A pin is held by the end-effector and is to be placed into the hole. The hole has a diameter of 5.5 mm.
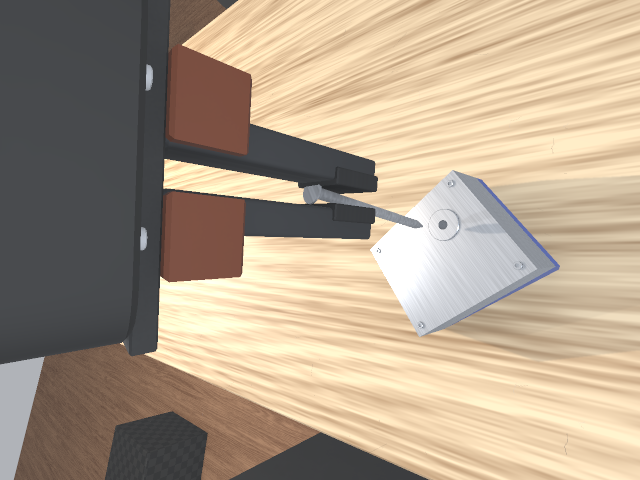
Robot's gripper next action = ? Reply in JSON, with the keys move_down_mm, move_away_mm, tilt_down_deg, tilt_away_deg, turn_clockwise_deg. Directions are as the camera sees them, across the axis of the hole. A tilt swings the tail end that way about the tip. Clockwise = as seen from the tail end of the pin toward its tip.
{"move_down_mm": -2.0, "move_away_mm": -4.9, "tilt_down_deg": 7, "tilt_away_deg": 0, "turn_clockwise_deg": 0}
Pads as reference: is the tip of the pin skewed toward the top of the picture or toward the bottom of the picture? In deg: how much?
down, 7 degrees
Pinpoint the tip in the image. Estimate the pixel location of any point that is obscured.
[422, 226]
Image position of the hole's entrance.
[442, 224]
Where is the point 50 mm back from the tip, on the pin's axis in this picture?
[362, 207]
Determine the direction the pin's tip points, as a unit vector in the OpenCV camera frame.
[0.76, 0.15, 0.63]
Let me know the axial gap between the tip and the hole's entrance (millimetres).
12.5 mm
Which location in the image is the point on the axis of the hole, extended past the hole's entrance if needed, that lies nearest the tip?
[430, 223]
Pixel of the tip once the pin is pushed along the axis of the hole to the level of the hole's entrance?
[434, 227]
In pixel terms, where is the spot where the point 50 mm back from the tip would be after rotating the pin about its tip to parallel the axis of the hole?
[361, 221]
